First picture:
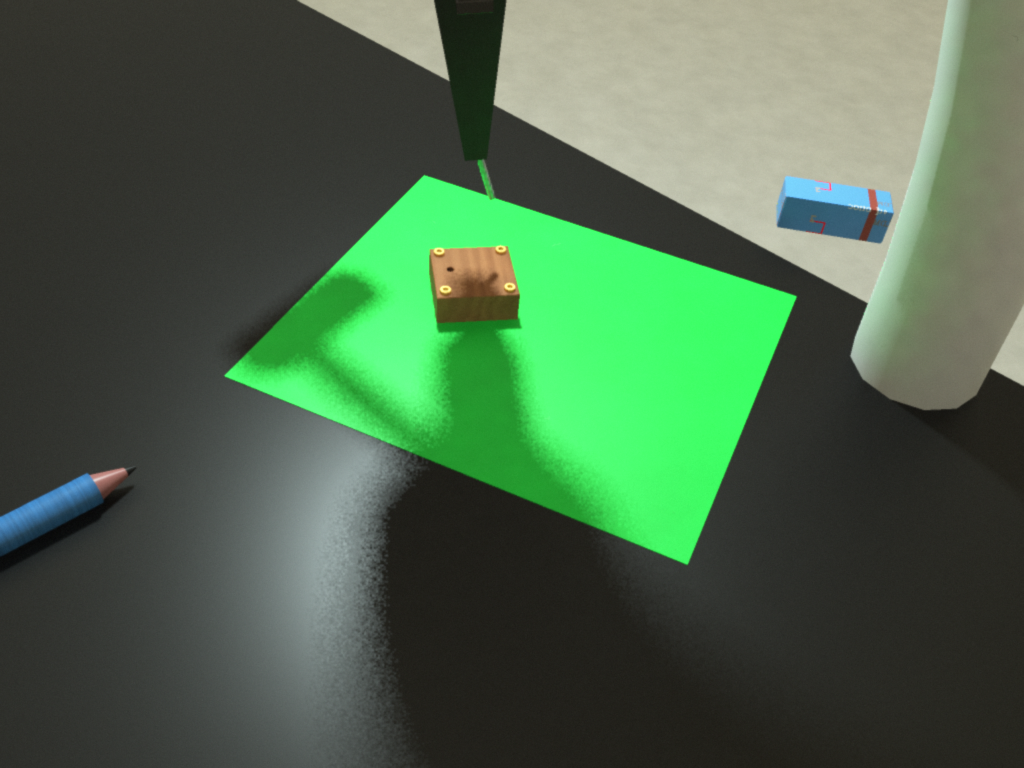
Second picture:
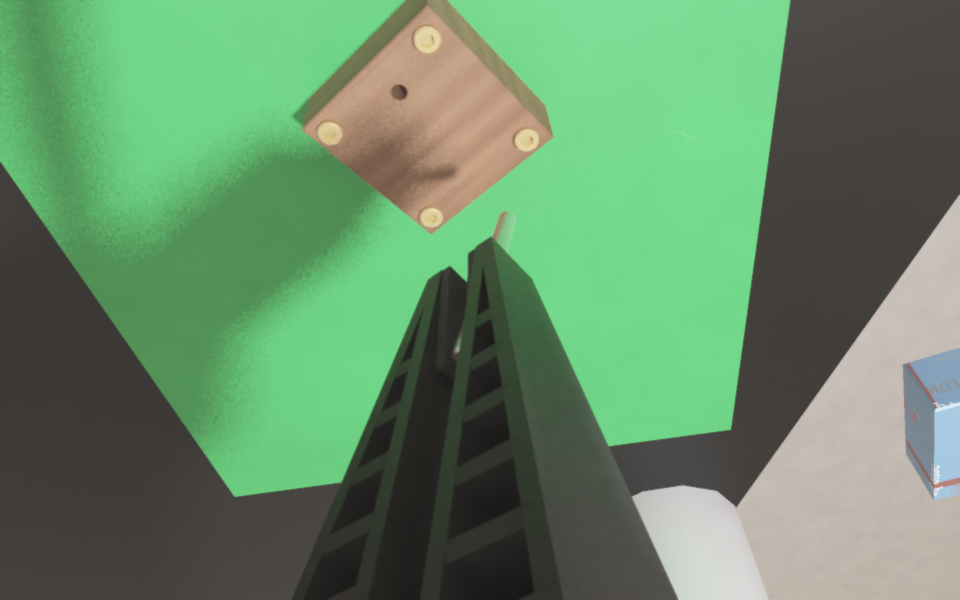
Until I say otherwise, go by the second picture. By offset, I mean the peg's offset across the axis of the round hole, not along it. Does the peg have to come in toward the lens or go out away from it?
in

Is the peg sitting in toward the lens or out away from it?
out

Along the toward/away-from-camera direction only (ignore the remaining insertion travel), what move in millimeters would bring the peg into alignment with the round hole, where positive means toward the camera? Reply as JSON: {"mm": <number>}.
{"mm": 10.9}

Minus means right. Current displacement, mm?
-25.2 mm

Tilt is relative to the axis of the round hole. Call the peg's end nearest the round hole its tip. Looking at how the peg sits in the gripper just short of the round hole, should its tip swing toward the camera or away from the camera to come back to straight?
Its tip should swing 13° toward the camera.

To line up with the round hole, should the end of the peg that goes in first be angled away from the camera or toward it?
toward

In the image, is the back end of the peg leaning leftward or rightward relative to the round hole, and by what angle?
Leftward, 12°

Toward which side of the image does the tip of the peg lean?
Right
